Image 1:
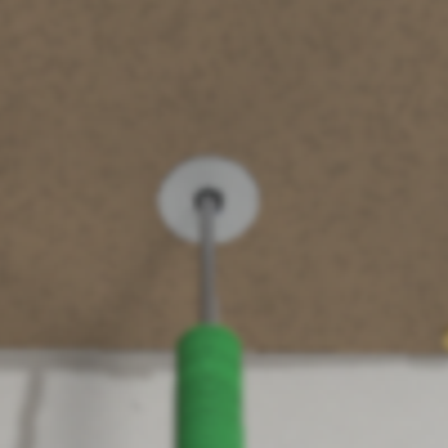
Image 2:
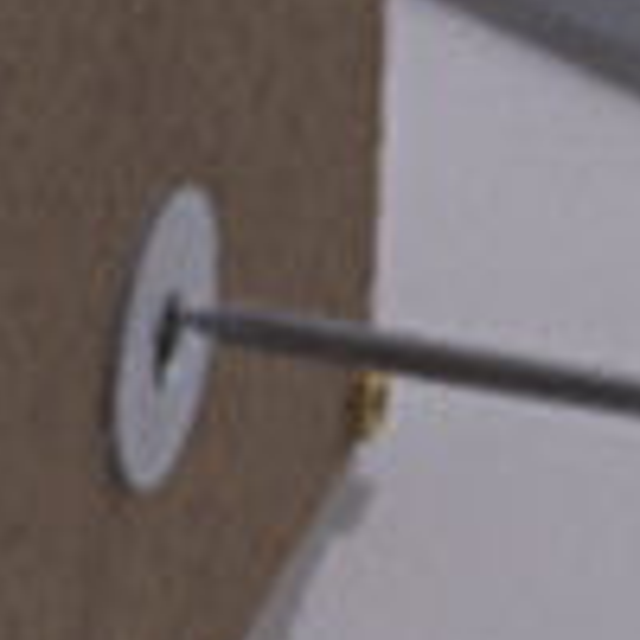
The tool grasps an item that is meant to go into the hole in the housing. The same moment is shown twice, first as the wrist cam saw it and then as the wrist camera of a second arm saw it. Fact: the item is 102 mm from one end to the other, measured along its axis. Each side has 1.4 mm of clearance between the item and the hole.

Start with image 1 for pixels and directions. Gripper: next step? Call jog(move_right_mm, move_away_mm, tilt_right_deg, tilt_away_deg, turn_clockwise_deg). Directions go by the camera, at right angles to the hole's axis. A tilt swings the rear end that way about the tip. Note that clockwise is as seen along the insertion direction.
jog(0.2, 1.5, 0, 0, 0)
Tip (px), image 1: (207, 194)
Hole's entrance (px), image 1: (208, 201)
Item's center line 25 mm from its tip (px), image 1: (207, 285)
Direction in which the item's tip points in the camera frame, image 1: [0.02, -0.61, 0.79]
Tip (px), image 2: (170, 315)
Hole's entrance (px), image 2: (169, 339)
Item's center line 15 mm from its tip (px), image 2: (452, 364)
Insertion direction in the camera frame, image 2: [-0.93, -0.17, 0.33]
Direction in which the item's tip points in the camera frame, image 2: [-0.93, -0.17, 0.33]
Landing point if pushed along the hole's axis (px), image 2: (167, 315)
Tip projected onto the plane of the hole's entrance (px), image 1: (207, 193)
